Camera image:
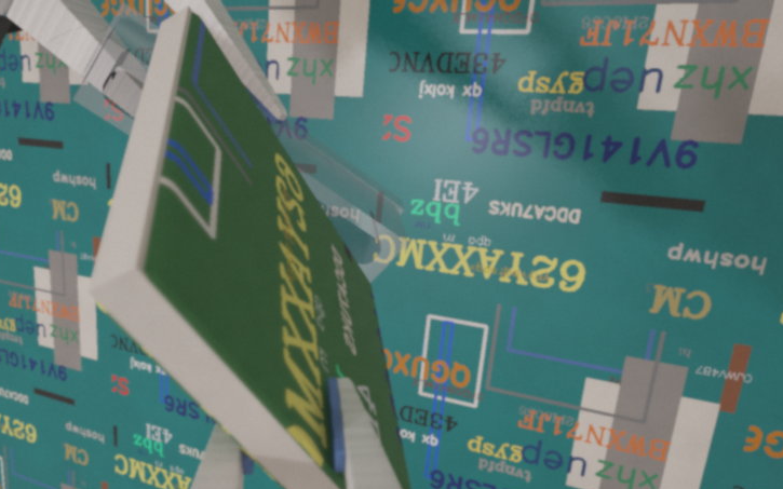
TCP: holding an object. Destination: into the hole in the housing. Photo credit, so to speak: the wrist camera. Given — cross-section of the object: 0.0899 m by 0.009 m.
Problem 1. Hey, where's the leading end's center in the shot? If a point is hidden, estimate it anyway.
(282, 177)

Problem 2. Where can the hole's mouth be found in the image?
(252, 176)

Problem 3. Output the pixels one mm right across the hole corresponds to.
3.6

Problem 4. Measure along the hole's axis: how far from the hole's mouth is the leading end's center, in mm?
21 mm

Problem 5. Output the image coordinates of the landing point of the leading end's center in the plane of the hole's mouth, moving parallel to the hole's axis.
(280, 143)

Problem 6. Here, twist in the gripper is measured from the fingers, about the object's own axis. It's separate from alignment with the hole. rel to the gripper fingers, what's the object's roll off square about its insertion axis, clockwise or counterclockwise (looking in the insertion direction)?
counterclockwise

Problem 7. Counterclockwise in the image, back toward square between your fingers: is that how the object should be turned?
No

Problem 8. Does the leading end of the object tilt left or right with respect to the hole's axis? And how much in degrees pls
left, 1°

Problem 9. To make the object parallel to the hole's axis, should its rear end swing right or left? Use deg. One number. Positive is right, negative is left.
-1

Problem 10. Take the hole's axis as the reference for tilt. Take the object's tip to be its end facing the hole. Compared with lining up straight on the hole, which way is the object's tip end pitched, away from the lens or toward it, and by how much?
Toward the lens, 5°

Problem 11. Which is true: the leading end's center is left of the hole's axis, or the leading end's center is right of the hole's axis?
right

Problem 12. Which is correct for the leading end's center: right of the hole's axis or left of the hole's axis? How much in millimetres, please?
right, 8 mm

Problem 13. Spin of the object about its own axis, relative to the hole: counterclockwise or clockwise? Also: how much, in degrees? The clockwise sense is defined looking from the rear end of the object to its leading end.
clockwise, 24°

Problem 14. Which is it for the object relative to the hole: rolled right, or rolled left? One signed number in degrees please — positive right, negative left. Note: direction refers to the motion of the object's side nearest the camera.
24

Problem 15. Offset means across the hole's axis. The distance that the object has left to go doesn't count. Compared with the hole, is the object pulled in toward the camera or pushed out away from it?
Pulled in

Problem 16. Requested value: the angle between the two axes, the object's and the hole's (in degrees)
5°
